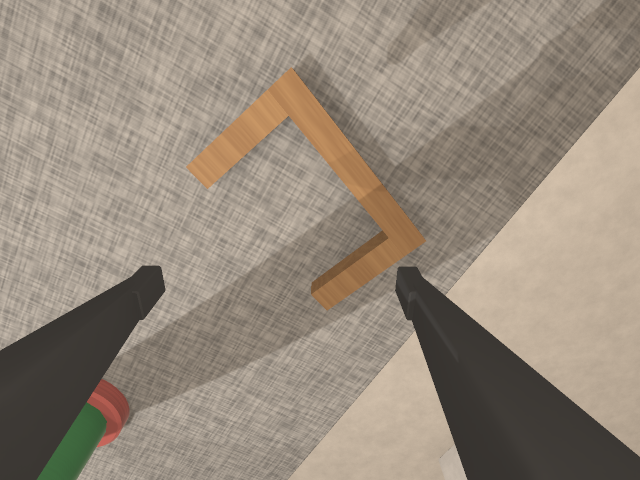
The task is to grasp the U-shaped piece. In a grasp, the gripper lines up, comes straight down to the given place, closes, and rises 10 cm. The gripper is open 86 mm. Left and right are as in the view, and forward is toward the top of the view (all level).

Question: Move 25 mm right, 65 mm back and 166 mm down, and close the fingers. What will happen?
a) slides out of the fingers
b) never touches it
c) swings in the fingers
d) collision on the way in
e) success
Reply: d
